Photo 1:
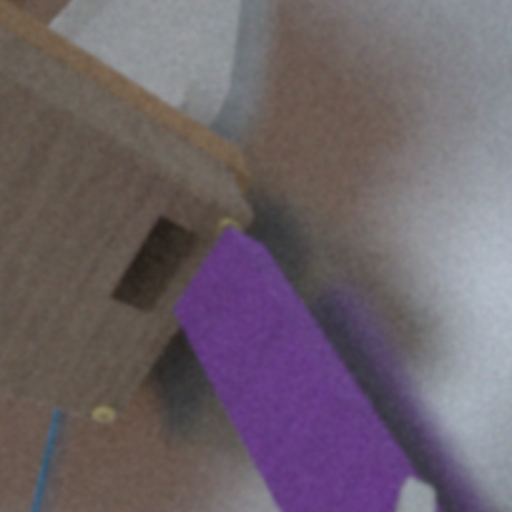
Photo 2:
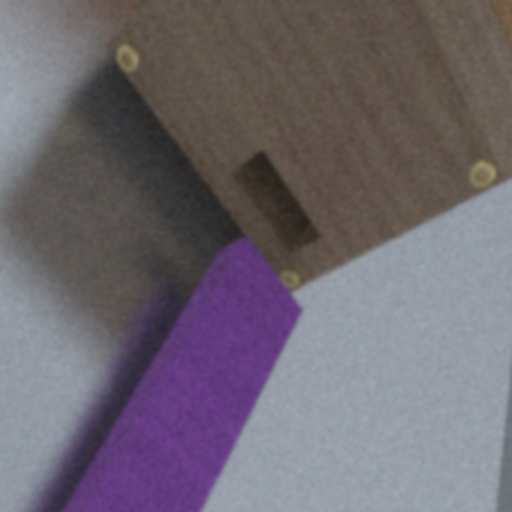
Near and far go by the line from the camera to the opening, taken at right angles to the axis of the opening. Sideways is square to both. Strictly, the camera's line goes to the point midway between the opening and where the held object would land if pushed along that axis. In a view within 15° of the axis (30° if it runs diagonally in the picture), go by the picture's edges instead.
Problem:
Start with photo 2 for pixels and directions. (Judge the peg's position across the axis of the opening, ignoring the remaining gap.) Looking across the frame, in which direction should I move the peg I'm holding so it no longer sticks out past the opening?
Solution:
To the left.
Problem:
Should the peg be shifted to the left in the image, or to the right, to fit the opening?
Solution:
It should be shifted to the left.
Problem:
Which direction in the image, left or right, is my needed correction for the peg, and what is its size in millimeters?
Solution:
Left, 7 mm
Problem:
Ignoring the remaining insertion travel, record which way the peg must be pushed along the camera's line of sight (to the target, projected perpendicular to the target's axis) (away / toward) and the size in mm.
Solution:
Toward, 12 mm
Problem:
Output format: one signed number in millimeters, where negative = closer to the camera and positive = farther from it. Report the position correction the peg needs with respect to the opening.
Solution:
-12
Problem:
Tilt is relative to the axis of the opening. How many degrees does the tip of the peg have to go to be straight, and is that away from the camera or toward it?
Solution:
4°, away from the camera
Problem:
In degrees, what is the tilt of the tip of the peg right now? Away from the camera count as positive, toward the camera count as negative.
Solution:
-4°
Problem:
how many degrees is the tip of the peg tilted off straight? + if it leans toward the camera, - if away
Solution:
+4°
